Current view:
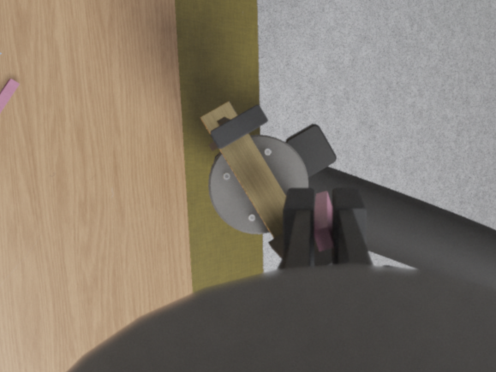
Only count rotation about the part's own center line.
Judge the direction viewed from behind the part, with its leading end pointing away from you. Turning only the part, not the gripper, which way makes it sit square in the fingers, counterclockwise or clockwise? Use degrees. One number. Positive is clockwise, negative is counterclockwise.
16
